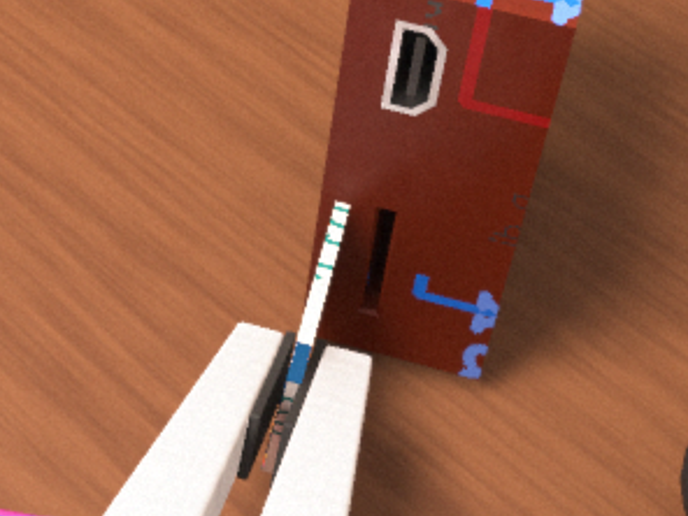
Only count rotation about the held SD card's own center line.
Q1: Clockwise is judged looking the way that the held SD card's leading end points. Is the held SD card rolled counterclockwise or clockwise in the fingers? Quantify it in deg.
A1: Clockwise, 4 degrees

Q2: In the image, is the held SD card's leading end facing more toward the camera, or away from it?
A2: Away
